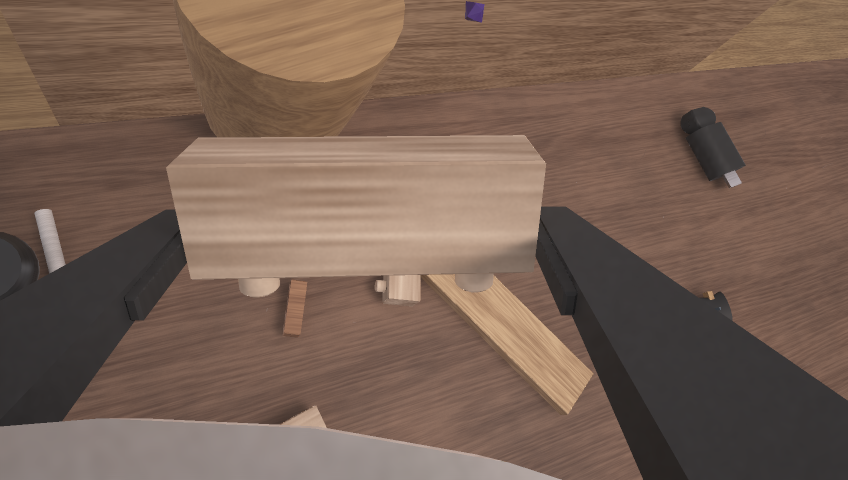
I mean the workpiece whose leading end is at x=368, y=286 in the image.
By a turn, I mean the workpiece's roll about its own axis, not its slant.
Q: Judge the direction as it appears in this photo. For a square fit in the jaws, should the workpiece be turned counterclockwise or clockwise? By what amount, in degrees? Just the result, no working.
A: 2° clockwise
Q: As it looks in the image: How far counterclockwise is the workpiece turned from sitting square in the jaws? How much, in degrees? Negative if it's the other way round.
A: 2
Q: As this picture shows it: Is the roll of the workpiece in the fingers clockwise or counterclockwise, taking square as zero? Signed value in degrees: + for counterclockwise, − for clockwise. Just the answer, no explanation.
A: 2
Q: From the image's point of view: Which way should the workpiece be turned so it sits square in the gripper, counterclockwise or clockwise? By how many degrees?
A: 2° clockwise
